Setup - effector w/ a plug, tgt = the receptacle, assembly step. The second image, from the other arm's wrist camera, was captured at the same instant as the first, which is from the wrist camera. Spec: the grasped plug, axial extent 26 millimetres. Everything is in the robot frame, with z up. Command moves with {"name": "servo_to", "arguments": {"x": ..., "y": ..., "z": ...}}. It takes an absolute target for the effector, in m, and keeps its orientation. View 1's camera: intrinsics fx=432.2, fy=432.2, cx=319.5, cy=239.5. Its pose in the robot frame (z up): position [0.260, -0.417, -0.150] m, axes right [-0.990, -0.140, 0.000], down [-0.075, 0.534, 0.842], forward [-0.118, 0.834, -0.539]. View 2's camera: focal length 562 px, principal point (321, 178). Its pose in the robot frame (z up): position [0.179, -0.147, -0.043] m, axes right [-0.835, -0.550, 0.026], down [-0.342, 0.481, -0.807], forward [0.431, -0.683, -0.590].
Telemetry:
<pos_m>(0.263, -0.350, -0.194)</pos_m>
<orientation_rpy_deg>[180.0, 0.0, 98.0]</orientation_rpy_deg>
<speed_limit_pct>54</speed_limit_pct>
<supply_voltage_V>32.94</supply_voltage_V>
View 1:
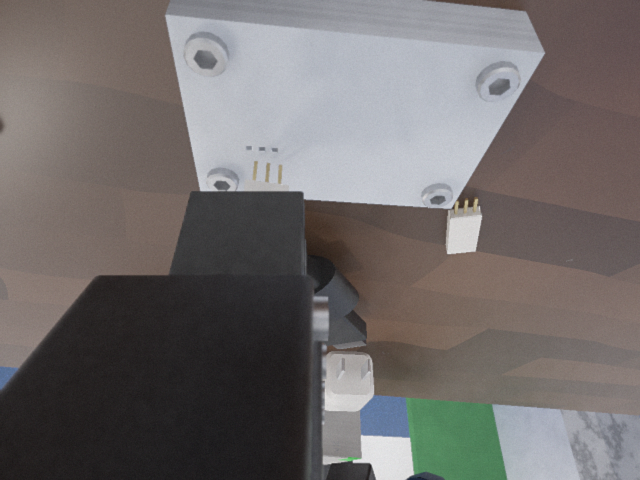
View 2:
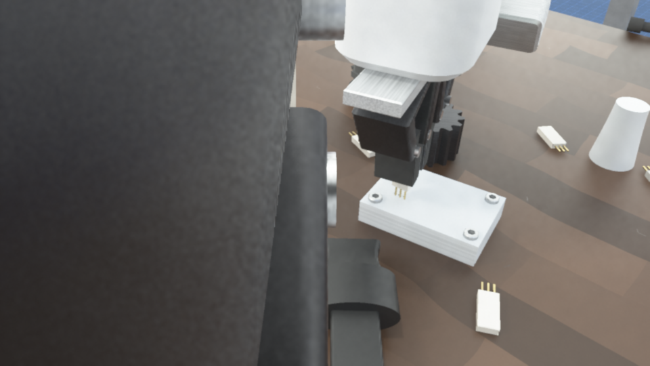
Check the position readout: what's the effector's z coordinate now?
-0.194

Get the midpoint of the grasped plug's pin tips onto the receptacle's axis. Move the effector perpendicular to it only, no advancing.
{"name": "servo_to", "arguments": {"x": 0.264, "y": -0.353, "z": -0.194}}
